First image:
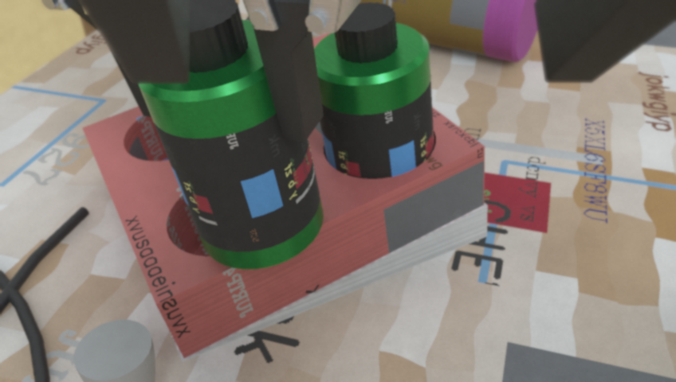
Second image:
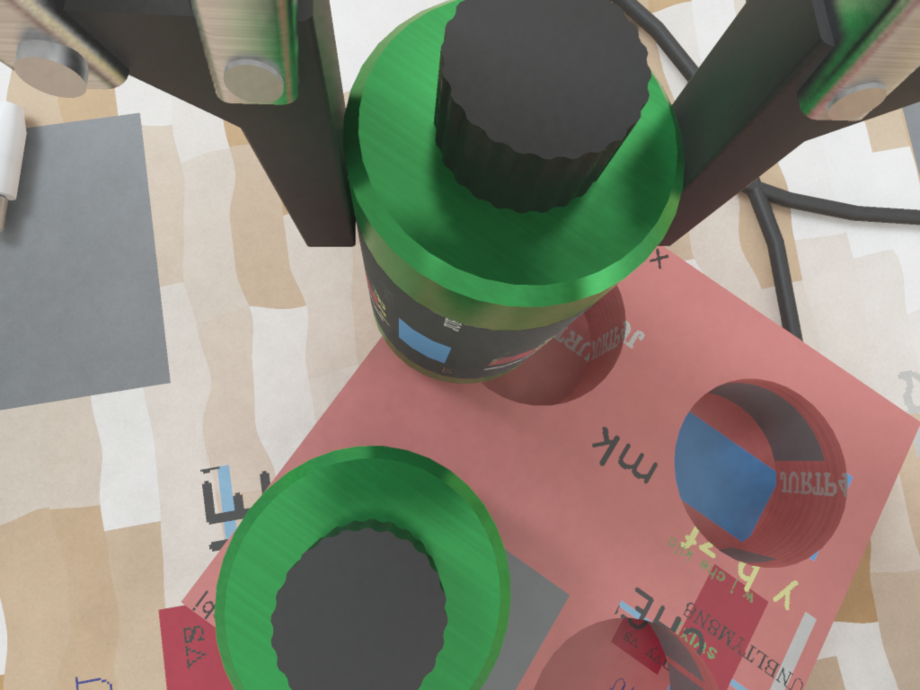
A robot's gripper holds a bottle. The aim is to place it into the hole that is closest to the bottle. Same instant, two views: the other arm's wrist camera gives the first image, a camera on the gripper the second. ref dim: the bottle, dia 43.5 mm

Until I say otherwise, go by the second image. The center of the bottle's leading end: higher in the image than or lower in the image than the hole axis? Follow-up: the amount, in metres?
Higher, 0.0036 m
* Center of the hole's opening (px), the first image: (226, 211)
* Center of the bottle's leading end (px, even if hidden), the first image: (263, 226)
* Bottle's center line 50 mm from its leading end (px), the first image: (227, 109)
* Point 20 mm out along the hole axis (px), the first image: (211, 170)
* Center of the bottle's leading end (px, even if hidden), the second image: (461, 296)
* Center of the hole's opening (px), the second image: (538, 314)
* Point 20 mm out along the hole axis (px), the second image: (561, 290)
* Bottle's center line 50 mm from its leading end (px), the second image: (496, 203)
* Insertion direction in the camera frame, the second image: [-0.11, 0.21, 0.97]
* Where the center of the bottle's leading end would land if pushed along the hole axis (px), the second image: (461, 298)
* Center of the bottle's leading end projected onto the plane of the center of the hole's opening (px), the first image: (264, 230)

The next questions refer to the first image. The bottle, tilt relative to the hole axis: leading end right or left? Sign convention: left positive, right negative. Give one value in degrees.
0
